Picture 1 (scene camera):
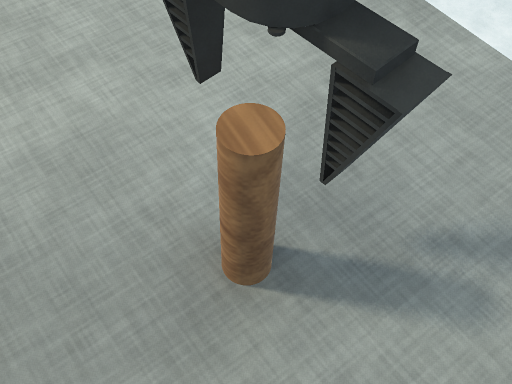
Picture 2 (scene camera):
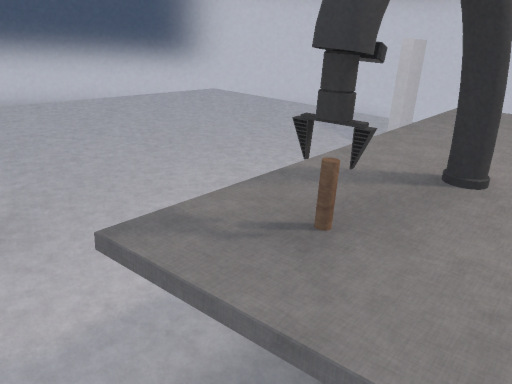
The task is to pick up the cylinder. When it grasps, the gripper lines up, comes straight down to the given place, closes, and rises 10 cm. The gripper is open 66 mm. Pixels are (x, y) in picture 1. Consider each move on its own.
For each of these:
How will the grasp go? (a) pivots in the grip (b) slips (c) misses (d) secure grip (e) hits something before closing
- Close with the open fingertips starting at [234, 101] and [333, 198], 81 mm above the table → b
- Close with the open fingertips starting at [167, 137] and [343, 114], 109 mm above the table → c
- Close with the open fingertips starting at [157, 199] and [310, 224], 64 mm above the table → d
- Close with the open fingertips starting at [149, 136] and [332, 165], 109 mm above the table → c
